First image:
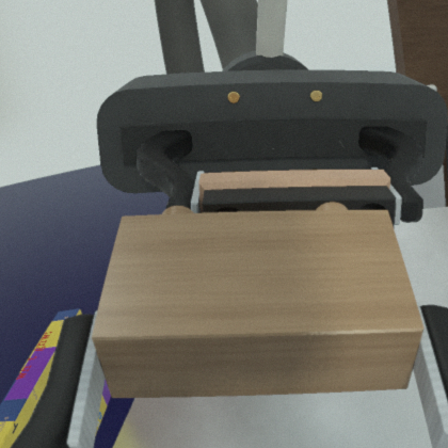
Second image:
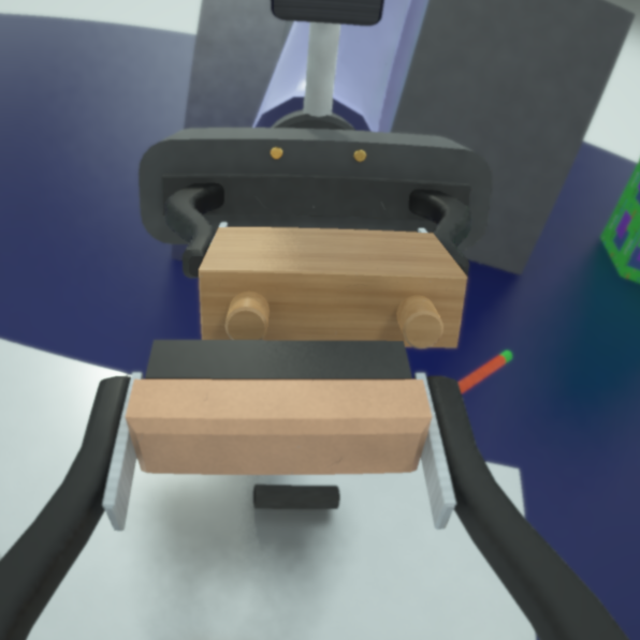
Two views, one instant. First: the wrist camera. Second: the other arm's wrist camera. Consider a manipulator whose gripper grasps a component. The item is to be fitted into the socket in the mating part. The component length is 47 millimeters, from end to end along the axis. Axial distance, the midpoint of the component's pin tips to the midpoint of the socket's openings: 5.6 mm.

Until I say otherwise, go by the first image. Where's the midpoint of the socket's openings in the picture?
[300, 222]

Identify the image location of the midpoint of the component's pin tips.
[254, 216]

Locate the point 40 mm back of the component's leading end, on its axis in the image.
[257, 338]

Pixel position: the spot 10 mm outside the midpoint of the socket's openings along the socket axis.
[305, 237]

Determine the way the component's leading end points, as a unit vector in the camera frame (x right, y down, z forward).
[-0.07, -0.70, 0.71]

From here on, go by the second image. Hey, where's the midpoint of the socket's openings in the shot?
[278, 361]

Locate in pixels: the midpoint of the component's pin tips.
[335, 329]

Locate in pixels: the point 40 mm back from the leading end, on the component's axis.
[326, 267]

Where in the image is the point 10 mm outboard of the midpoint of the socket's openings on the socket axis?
[278, 330]

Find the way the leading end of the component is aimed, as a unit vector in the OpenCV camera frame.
[0.04, 0.45, -0.89]

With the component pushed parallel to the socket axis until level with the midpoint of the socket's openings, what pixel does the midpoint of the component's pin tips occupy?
[337, 347]

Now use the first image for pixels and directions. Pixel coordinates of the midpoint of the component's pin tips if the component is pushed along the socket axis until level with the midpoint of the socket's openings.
[254, 209]

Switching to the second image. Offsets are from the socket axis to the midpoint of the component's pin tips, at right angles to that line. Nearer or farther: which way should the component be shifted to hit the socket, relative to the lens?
Farther

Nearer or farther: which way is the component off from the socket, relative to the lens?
Nearer

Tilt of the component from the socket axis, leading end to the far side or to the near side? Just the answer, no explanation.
Near side

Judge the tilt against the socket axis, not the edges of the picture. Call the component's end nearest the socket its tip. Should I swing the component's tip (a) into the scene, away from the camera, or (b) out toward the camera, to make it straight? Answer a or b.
a

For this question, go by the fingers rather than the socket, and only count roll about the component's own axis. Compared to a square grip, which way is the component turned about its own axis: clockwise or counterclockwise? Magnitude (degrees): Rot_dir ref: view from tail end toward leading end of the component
0°

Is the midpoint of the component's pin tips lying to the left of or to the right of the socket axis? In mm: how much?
Right, 12 mm

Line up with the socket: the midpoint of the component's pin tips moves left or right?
Left
